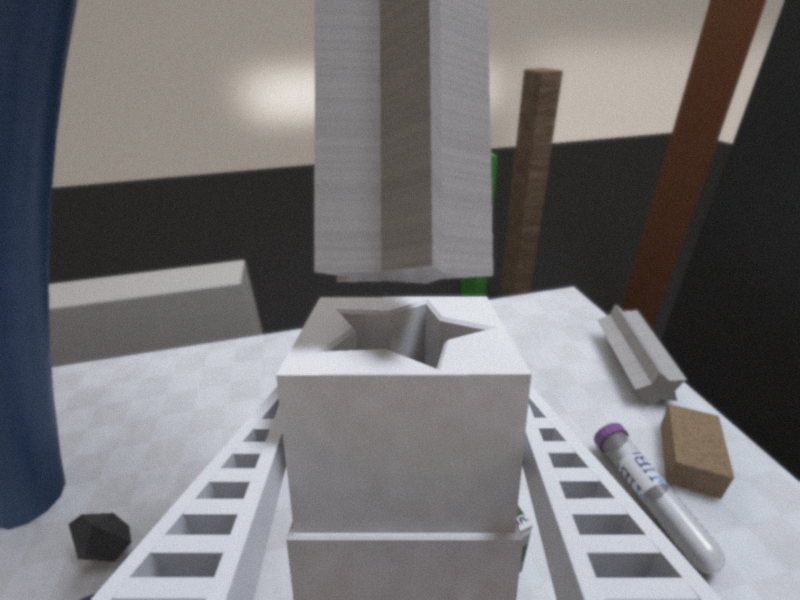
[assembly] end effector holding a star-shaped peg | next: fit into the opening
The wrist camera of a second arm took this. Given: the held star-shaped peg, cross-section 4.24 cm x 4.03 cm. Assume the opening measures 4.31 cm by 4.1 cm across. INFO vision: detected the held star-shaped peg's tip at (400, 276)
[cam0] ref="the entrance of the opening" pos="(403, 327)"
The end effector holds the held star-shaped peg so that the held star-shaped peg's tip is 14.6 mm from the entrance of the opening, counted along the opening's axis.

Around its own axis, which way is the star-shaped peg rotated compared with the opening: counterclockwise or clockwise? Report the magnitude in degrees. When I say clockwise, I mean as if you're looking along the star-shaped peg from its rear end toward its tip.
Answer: 2° clockwise
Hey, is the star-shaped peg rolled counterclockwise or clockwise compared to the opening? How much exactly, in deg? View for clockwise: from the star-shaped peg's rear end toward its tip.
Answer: 2° clockwise
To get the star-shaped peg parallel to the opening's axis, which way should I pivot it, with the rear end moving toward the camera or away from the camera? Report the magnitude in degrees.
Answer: 21° toward
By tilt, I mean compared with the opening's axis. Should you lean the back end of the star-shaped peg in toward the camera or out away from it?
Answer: toward
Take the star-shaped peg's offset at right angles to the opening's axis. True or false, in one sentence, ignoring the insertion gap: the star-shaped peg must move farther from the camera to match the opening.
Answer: True, it must move farther from the camera.
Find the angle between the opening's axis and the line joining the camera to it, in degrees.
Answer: 67
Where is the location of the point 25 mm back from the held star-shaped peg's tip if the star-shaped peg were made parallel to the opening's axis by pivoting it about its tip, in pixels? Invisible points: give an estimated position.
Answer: (400, 169)
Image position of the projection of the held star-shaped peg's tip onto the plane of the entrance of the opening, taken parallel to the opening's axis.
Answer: (401, 331)
